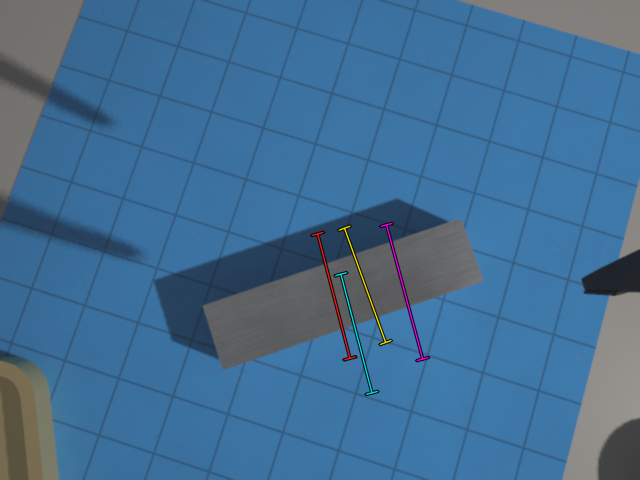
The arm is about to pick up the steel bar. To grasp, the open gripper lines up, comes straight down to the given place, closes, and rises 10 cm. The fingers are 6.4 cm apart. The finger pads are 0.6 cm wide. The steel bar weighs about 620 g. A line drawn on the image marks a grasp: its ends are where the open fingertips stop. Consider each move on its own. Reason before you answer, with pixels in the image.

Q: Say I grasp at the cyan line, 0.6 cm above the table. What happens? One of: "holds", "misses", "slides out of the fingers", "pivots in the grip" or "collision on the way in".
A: Open fingertips: (340, 274) and (371, 392)
Way in: a finger hits the steel bar at (336, 273).
Answer: collision on the way in

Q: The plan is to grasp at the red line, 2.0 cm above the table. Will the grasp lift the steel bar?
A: Open fingertips: (317, 233) and (349, 358)
Way in: clear.
Between the pads: nothing. They close 0.3 cm short of it.
Answer: No.

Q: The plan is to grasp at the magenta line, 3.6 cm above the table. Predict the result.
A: Open fingertips: (386, 224) and (422, 359)
Way in: clear.
Between the pads: nothing. They close 1.9 cm short of it.
Answer: The fingers miss it, and close on air.
